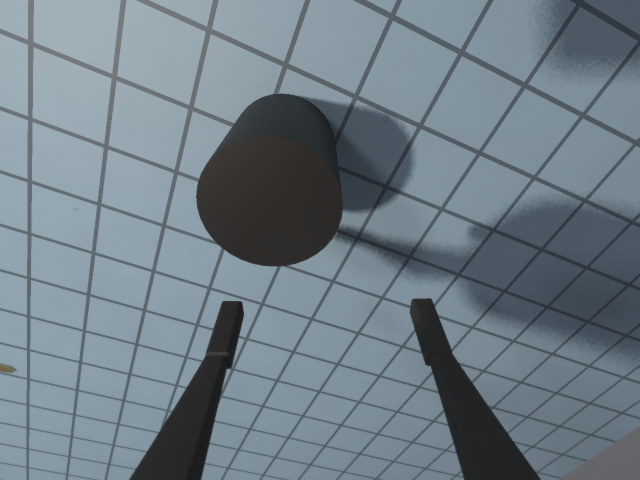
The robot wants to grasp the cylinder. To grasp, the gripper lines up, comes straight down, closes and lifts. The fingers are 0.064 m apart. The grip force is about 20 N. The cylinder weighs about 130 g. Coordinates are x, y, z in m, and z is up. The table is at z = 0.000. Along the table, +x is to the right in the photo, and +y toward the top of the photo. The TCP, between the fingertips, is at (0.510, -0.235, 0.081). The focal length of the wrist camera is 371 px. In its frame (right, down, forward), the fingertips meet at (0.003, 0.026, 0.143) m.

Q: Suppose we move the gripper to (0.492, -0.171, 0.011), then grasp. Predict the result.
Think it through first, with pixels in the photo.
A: Open fingertips: (213, 94) and (355, 92)
Their height above the table: 0.011 m
Way in: clear.
The fingers overlap it by 0.056 m from their tips.
They only catch its edge, so the first finger pushes it aside.
Answer: A finger catches its edge, and pushes it aside.
